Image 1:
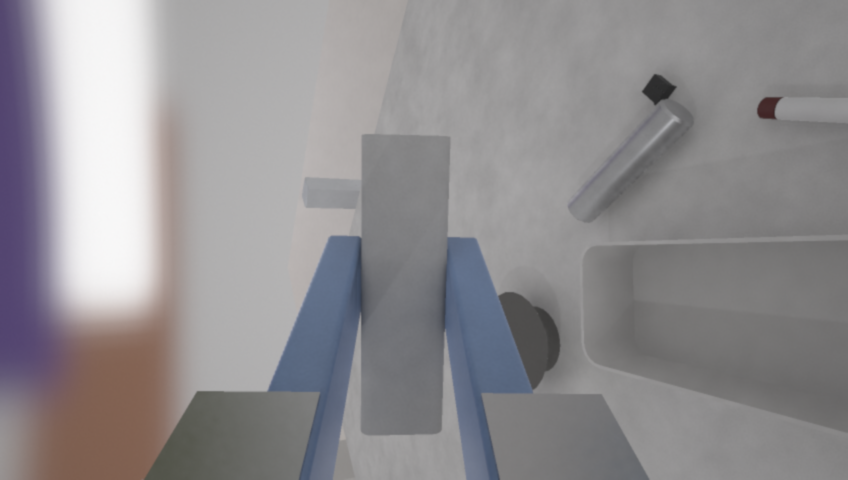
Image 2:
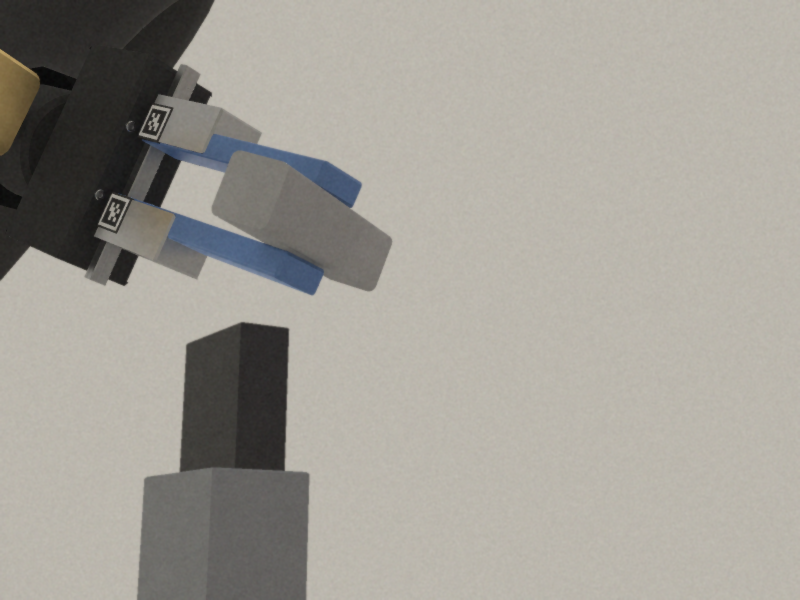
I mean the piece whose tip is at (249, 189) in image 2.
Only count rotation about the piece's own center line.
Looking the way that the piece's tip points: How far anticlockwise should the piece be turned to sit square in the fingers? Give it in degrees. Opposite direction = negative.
3

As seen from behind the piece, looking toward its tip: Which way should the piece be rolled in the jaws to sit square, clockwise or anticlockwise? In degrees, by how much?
Anticlockwise, 3 degrees

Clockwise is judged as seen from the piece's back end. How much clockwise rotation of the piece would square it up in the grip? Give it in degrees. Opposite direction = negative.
-3
